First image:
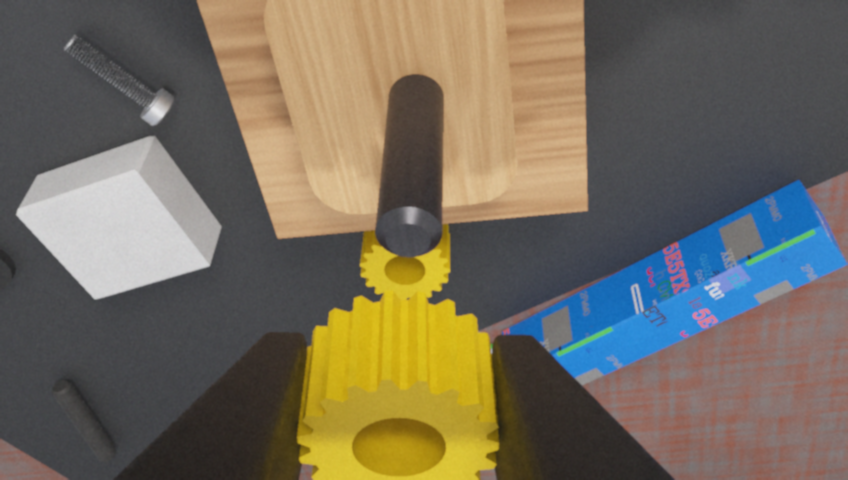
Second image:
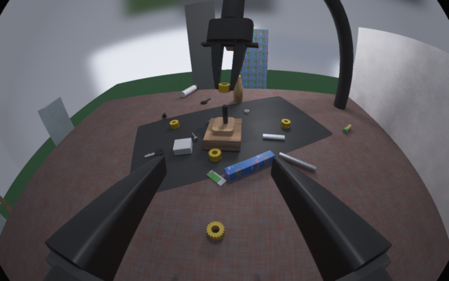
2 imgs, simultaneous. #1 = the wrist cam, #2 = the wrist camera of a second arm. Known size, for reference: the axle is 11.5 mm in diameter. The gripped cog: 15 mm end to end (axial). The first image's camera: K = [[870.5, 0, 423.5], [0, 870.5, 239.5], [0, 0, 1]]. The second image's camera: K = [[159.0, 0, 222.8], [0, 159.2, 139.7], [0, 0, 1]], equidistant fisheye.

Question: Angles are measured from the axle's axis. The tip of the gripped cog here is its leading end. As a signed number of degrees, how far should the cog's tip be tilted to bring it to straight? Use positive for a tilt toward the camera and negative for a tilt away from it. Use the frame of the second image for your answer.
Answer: -2°
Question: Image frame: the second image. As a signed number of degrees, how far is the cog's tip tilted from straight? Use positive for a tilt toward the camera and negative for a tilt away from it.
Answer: +2°
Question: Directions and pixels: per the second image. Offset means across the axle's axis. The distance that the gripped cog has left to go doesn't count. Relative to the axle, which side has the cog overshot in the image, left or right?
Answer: Right
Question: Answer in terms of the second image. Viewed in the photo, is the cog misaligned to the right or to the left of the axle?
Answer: Right
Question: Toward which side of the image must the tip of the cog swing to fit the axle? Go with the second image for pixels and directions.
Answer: Right
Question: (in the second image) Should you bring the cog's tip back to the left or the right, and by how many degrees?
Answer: The right, 3°
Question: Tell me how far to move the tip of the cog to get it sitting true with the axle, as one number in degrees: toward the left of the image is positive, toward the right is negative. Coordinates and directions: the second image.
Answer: -3°
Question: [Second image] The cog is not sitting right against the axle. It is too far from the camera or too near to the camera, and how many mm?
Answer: Too far from the camera, by 4.9 mm.
